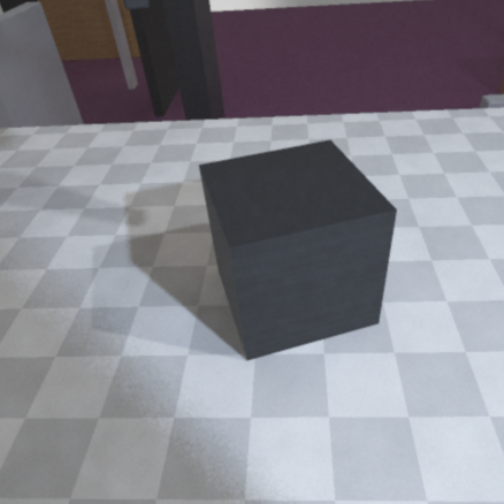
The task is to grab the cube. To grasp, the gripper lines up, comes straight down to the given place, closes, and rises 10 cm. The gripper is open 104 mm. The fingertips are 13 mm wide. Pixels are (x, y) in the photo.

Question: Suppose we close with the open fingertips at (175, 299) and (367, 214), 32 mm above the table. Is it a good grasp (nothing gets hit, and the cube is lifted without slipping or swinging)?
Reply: Yes.
